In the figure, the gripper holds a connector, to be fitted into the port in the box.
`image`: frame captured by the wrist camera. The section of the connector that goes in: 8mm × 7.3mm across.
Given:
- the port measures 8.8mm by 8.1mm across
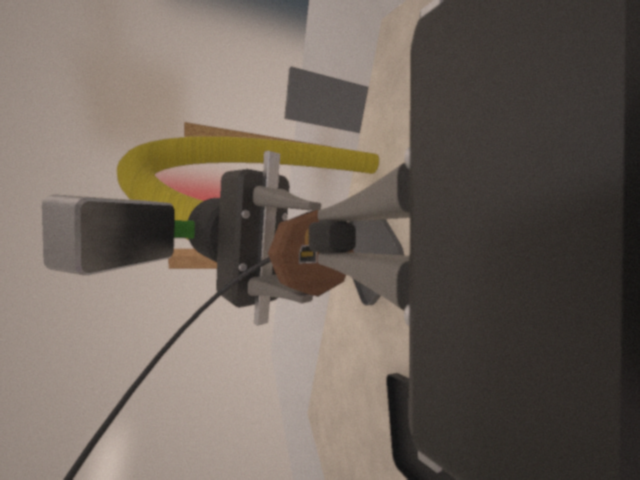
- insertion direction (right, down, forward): [-0.46, -0.01, 0.89]
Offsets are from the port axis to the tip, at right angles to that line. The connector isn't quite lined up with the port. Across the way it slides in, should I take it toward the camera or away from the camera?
away
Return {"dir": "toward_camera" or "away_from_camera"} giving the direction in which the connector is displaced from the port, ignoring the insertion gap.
{"dir": "toward_camera"}
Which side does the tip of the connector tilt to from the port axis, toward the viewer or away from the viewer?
away
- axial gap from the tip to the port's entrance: 12 mm
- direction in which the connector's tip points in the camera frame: [-0.37, -0.01, 0.93]
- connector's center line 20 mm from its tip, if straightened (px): (335, 236)
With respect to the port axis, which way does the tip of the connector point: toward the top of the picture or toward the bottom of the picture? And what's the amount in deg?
1° up
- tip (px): (313, 236)
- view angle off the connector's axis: 20°
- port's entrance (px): (307, 254)
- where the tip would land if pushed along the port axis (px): (302, 236)
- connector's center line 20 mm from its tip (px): (331, 236)
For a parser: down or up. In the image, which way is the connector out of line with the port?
up
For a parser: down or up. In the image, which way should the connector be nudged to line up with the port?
down
